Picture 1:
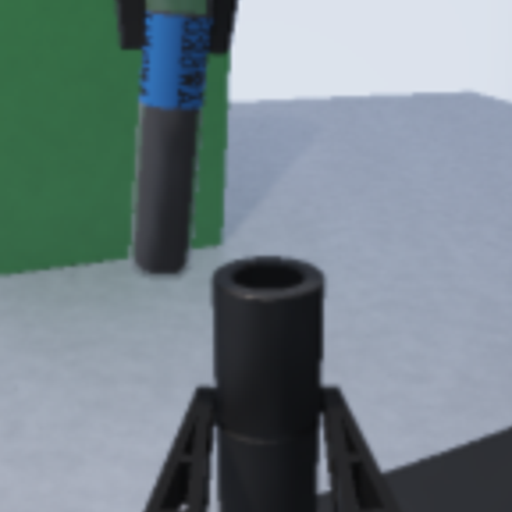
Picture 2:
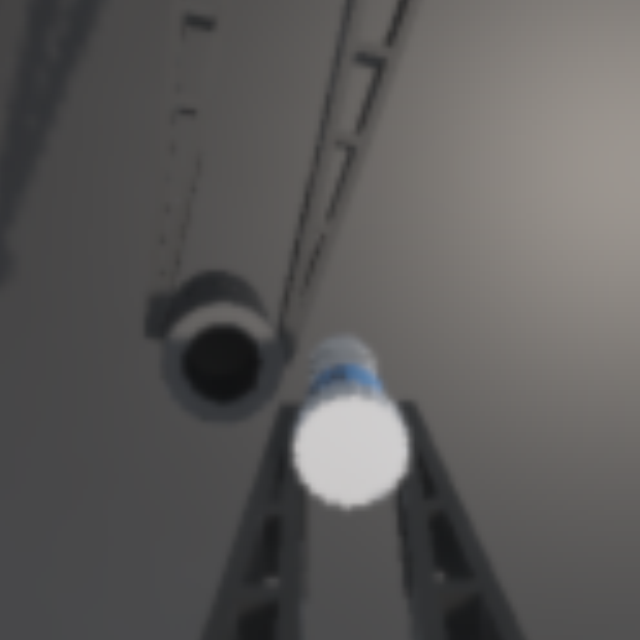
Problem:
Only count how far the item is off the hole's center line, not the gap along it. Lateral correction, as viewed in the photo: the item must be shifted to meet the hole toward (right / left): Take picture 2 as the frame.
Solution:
Left
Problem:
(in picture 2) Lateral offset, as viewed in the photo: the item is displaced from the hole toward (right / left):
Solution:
Right
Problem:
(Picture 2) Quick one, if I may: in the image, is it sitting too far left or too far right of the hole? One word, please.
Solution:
right
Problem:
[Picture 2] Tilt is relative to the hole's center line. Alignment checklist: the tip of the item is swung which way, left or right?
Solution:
right
